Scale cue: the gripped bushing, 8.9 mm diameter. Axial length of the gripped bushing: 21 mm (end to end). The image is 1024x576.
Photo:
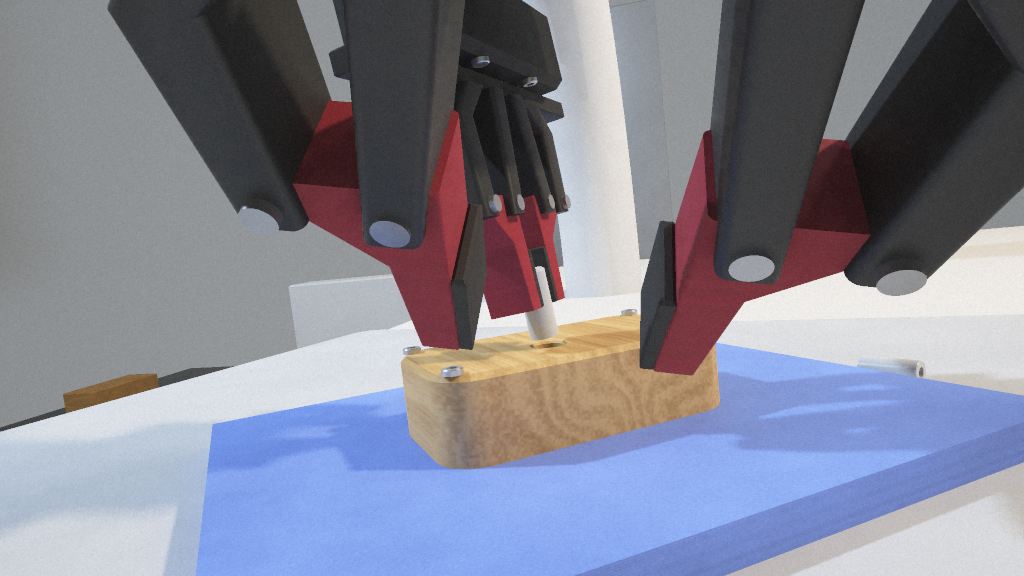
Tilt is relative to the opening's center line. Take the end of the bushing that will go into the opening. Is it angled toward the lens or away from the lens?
Away from the lens

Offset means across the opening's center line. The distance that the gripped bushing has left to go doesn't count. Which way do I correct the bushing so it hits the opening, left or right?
right

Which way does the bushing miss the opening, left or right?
left

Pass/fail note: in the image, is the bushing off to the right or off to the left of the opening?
Off to the left

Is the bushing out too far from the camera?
No

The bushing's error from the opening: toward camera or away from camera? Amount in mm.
Toward camera, 2.8 mm.

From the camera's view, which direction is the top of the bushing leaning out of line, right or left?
Left

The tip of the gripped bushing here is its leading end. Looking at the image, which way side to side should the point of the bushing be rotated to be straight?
Left
